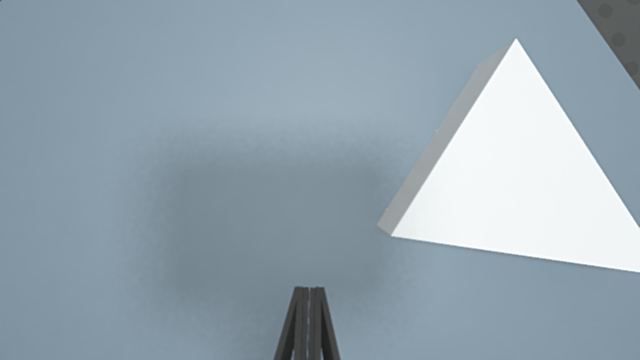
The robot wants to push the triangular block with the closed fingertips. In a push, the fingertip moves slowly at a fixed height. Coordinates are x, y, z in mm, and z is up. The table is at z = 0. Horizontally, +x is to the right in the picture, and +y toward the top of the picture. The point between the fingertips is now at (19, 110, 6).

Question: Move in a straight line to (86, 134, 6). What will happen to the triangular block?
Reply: It slides, and turns counterclockwise by about 15° (seen from above).
